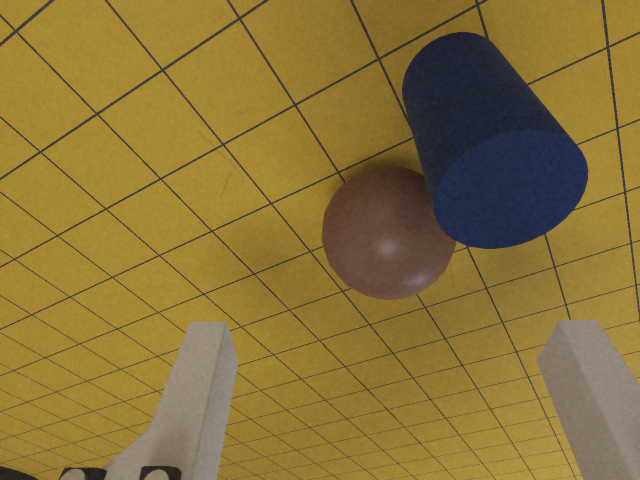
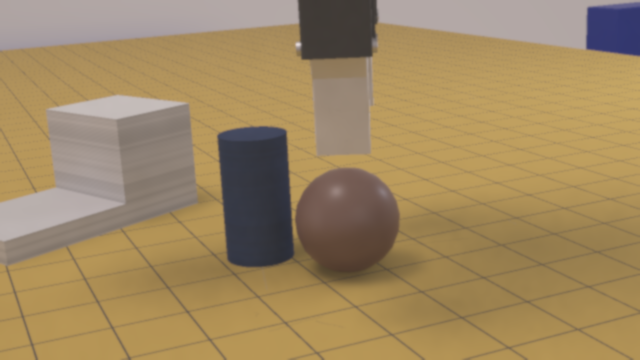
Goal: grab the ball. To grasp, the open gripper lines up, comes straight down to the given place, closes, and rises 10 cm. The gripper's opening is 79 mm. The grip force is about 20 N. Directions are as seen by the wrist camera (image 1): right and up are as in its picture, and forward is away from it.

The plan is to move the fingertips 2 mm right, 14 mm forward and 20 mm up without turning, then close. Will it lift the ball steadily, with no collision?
No.

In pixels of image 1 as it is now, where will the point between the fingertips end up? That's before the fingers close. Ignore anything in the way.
(387, 259)

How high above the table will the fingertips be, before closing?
36 mm

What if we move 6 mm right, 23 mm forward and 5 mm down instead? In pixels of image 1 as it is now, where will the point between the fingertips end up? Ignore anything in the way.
(394, 341)

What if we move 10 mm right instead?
(428, 342)
